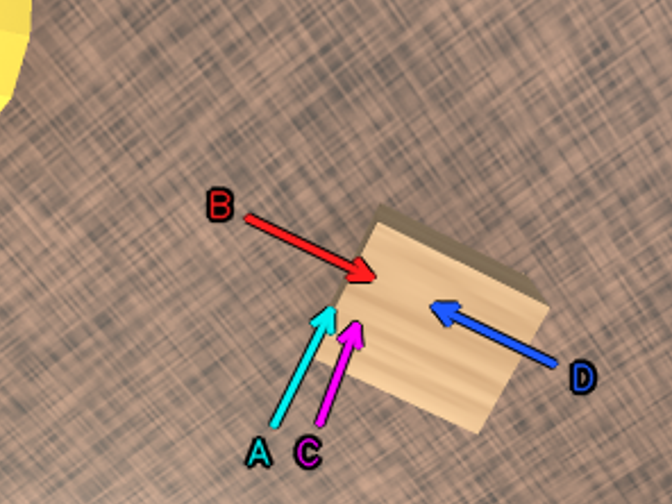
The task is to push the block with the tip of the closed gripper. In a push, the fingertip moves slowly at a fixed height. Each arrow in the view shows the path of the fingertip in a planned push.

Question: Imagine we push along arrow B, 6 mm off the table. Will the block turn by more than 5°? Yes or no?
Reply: No
